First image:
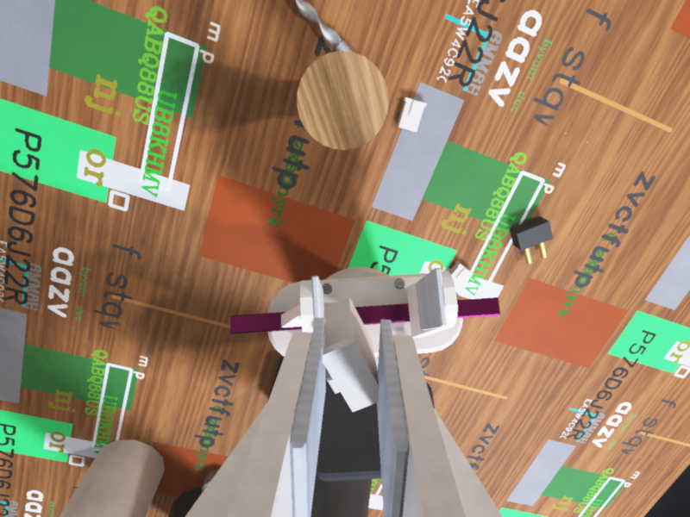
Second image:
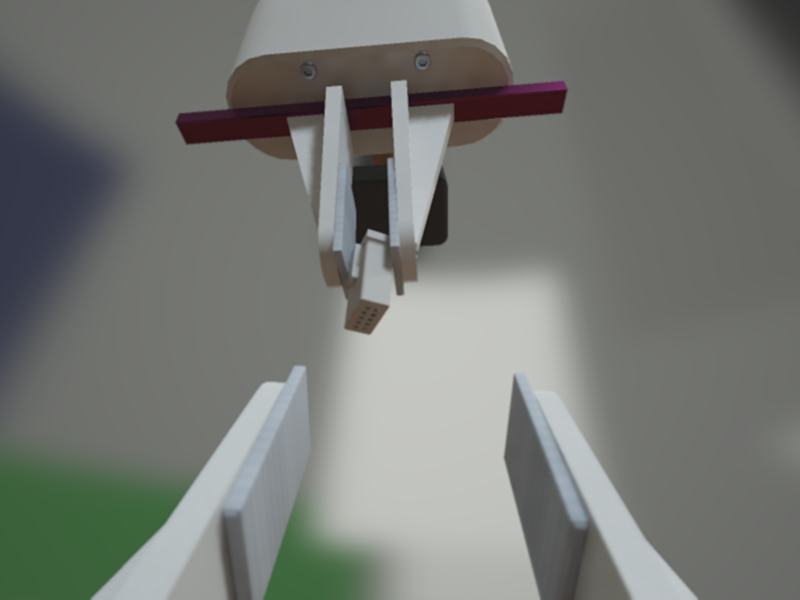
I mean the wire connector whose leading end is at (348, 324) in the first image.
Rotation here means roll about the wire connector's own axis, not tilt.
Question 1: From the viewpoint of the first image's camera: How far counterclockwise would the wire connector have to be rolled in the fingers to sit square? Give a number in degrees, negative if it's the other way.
-26

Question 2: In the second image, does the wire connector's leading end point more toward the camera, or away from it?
toward

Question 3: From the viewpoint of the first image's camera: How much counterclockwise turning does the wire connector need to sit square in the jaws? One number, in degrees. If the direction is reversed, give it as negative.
-26
